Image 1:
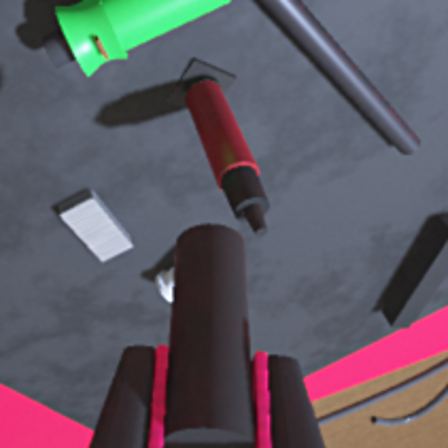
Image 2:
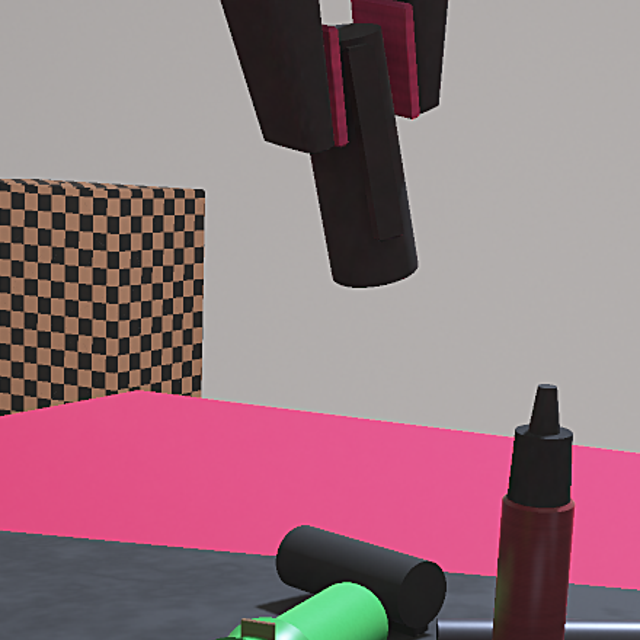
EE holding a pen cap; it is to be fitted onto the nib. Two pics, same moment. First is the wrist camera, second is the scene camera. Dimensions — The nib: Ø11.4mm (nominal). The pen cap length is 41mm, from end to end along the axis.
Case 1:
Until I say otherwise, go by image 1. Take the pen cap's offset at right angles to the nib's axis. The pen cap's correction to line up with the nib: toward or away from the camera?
Away

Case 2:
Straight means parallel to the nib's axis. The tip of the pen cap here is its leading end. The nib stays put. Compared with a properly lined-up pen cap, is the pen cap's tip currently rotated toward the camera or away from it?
The tip is rotated 7° away from the camera.

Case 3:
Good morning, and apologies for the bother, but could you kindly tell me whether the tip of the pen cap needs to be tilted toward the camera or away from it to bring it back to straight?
Toward

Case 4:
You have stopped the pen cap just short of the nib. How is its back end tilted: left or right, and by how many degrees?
Left, 14°

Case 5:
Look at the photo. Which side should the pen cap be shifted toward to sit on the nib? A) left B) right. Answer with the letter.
B

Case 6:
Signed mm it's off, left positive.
12 mm

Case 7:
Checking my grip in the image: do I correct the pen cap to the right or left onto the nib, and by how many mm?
Right, 12 mm
